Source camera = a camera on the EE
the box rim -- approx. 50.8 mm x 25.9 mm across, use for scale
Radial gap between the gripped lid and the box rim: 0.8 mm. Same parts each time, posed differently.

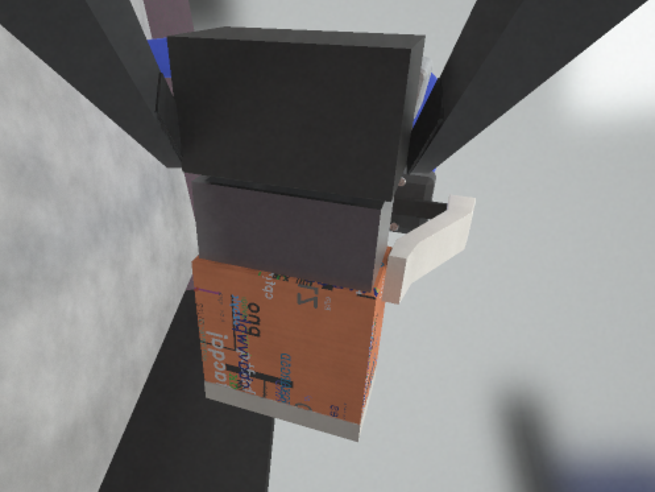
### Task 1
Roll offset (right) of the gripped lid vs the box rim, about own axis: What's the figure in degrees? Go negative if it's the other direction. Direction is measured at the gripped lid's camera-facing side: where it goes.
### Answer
0

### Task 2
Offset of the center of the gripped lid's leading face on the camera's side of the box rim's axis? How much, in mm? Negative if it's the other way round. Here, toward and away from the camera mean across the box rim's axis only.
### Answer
+0.3

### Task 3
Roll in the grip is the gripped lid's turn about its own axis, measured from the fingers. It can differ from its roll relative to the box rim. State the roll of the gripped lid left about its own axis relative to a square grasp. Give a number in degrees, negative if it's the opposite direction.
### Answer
+18
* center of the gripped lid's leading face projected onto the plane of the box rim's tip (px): (298, 178)

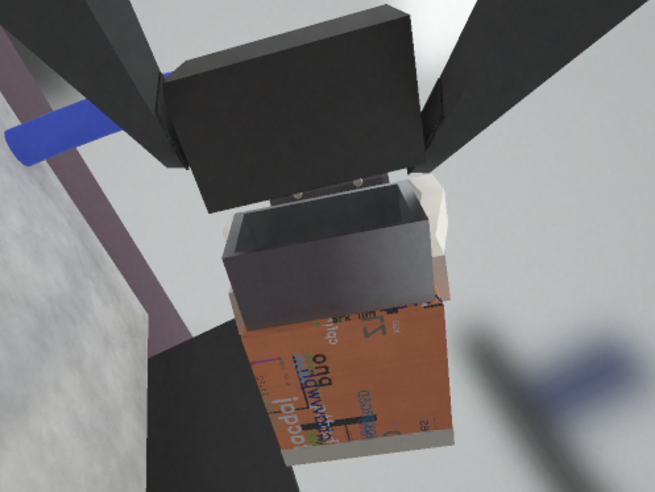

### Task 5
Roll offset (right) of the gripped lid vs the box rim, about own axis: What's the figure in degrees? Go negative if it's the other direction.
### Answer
0

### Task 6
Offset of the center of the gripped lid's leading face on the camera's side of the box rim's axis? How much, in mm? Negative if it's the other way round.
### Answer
-9.0

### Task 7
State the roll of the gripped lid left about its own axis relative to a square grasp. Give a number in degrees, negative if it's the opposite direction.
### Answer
0
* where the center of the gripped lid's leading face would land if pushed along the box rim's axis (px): (319, 202)

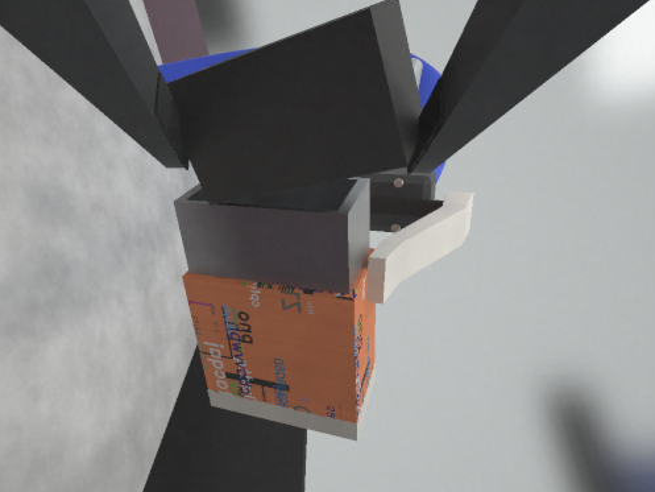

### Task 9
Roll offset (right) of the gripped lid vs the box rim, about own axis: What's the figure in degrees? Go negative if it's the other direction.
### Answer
-1

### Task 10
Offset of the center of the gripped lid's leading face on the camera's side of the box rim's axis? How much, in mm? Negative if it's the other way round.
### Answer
+5.3

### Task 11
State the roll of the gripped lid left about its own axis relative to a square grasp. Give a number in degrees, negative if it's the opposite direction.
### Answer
+21
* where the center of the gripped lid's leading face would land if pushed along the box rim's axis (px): (318, 192)

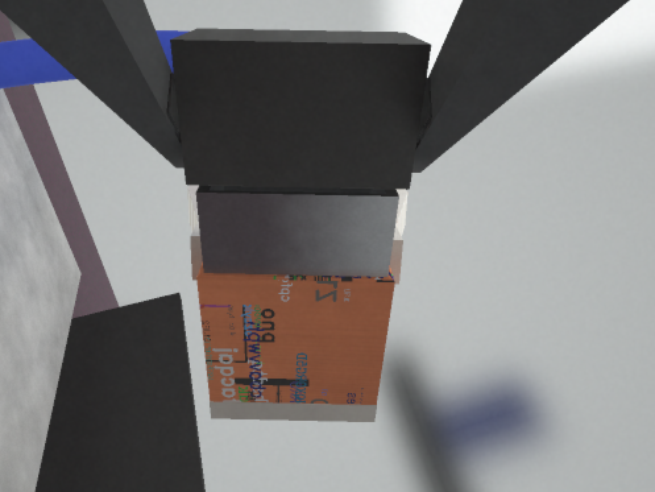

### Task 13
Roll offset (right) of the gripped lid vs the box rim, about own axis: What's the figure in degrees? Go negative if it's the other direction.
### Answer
0

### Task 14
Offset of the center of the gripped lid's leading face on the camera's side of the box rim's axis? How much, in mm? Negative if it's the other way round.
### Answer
0.0

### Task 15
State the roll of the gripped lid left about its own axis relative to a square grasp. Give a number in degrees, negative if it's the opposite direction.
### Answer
0
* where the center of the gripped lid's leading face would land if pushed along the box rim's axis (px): (297, 176)
